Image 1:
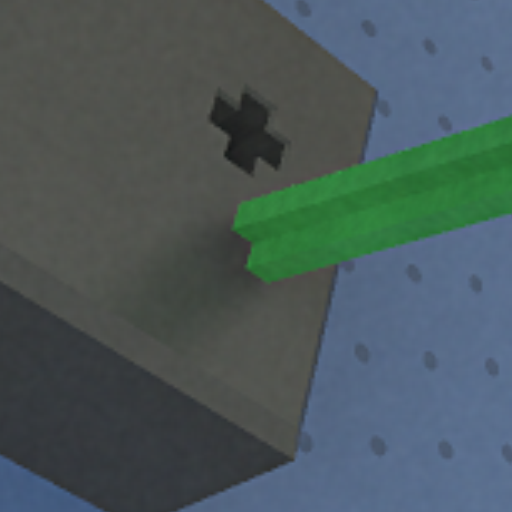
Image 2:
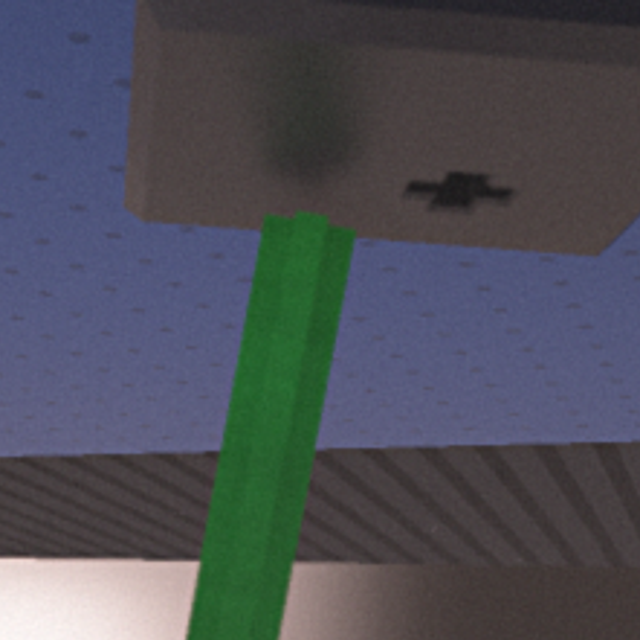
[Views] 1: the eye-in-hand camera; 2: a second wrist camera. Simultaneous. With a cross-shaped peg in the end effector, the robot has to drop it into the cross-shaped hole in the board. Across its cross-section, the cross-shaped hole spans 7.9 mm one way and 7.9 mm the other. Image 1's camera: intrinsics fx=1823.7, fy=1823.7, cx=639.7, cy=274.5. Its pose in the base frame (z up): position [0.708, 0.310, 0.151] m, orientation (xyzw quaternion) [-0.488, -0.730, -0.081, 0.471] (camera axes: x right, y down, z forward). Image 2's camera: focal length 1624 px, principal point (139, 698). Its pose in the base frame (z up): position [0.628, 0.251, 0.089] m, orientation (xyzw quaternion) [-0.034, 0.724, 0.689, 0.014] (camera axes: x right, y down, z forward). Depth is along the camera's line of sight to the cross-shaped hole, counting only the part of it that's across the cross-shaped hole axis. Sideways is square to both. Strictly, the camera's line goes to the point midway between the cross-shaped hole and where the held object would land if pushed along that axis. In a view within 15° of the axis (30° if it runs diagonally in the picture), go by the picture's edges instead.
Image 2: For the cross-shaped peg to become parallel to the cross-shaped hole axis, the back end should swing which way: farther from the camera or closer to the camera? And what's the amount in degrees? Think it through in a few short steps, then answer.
If it were straight, the cross-shaped peg would be seen about 71° from end-on
It's seen about 75° from end-on
Its back end leans 75 - 71 = 4° farther from the camera, so its tip points closer to the camera
=> 4° closer

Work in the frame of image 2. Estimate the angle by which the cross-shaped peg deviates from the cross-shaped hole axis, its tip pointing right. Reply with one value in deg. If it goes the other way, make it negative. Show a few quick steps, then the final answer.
Tip at (309, 225)
30 mm back along its center line: (239, 596)
If it were straight, that would be at (286, 600)
The difference has a component of 48.1 px left
At about 12.54 px/mm, that's 48.1 / 12.54 = 3.8 mm
Its back end leans asin(3.8 / 30) = 7° that way, so its tip points right
=> 7

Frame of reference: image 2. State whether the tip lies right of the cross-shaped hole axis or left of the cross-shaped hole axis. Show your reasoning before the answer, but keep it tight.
Tip at (309, 225), cross-shaped hole at (460, 193)
Gap along the axis ≈ 2.4 mm
Pushed straight in, it lands at (311, 195)
Its miss has a component of 148.5 px left
Scale that way ≈ 12.74 px/mm
Offset = 148.5 / 12.74 = 11.7 mm
=> Left
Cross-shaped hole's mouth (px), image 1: (251, 131)
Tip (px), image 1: (267, 238)
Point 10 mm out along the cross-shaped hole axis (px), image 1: (327, 86)
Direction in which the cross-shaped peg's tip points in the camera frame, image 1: [-0.81, 0.20, 0.55]
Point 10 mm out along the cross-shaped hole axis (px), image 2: (453, 319)
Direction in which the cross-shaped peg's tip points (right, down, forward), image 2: [0.18, -0.98, -0.04]
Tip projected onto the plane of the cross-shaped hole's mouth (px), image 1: (248, 248)

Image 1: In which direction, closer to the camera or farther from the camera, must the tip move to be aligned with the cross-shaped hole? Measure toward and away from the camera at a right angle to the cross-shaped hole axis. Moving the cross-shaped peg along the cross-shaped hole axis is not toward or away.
Farther

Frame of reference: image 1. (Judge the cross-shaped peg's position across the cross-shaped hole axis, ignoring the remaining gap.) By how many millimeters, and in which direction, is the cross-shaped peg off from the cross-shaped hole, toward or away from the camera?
7.9 mm toward the camera
